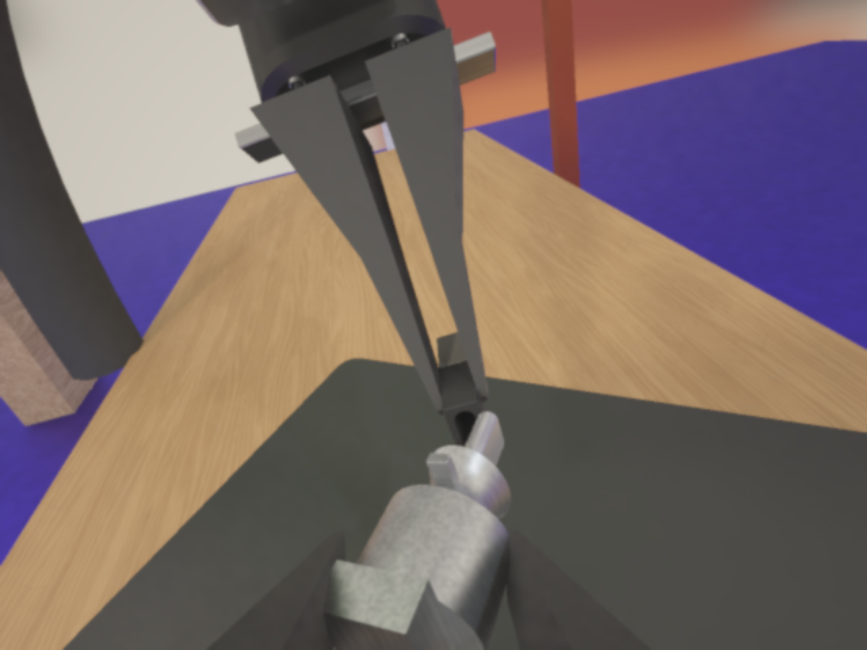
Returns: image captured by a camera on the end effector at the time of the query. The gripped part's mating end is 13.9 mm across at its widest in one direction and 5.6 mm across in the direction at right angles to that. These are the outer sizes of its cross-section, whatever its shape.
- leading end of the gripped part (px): [492, 429]
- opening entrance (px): [468, 430]
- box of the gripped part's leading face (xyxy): [480, 411, 504, 445]
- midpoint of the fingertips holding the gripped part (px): [425, 564]
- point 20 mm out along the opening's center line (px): [476, 480]
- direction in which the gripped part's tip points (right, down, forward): [0.37, -0.52, 0.77]
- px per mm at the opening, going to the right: 3.4
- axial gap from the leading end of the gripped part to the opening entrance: 1 mm
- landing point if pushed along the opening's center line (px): [491, 426]
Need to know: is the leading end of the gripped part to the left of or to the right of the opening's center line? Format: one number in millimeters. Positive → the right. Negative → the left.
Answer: 7
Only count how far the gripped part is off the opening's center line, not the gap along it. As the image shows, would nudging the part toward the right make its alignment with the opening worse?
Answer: Yes
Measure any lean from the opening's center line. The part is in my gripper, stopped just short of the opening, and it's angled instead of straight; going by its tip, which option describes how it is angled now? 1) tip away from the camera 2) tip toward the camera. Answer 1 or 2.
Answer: 2
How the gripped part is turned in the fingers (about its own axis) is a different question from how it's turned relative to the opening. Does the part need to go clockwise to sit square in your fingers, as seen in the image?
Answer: Yes
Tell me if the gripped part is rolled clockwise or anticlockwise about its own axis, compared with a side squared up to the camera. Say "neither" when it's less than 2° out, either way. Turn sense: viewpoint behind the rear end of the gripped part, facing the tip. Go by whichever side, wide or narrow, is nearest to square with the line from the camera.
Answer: anticlockwise
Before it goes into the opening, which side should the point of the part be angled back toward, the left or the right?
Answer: It should be angled back toward the left.
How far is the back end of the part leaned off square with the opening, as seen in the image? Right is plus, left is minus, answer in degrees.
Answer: -25°
